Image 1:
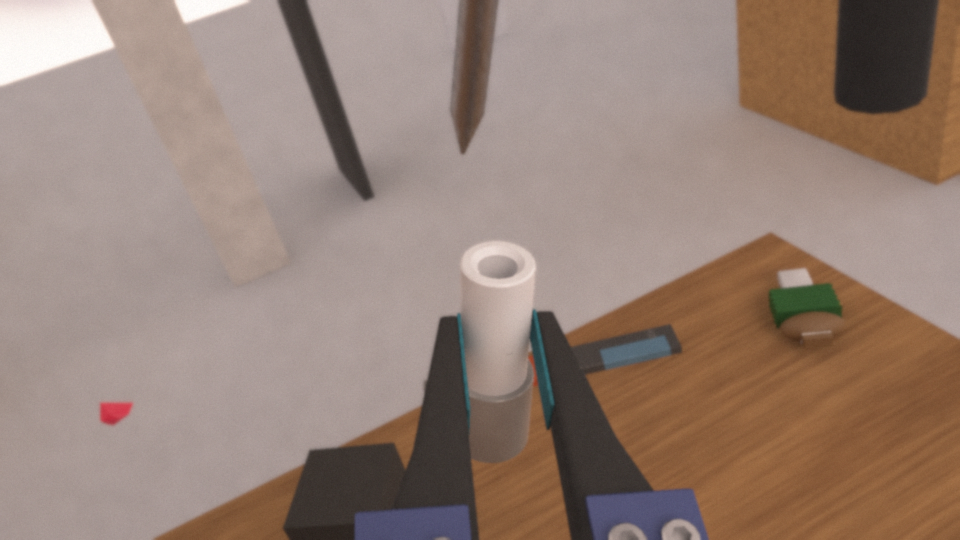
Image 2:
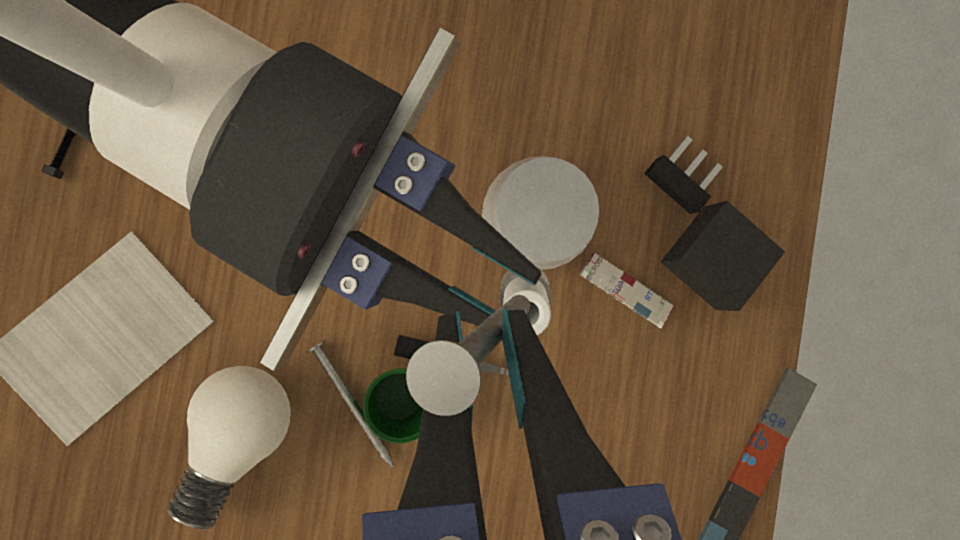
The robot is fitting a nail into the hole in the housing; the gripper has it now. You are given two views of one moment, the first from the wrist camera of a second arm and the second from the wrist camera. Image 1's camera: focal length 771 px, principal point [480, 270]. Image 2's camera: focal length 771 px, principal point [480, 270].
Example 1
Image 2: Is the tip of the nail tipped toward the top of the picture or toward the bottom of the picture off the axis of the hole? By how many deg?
1° down
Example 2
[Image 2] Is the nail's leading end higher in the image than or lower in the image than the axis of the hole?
higher
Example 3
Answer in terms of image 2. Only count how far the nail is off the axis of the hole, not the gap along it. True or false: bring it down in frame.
True
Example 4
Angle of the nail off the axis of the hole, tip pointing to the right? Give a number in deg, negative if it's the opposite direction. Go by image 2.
10
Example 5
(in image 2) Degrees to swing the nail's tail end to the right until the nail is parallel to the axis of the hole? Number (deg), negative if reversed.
10
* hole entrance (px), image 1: [497, 261]
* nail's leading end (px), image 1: [462, 153]
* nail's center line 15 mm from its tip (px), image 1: [471, 70]
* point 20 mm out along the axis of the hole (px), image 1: [502, 168]
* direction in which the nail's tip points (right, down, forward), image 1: [-0.10, 0.68, 0.72]
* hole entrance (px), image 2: [526, 314]
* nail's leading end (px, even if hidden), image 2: [524, 300]
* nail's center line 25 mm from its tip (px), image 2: [506, 317]
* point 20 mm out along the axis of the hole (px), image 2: [527, 329]
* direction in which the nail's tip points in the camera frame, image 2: [0.21, -0.11, 0.97]
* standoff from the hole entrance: 26 mm
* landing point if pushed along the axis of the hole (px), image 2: [523, 284]
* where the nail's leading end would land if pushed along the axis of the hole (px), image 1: [461, 281]
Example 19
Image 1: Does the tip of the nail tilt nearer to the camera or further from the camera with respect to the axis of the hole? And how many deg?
9° further
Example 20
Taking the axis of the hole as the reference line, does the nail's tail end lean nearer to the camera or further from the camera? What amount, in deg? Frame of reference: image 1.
9° nearer
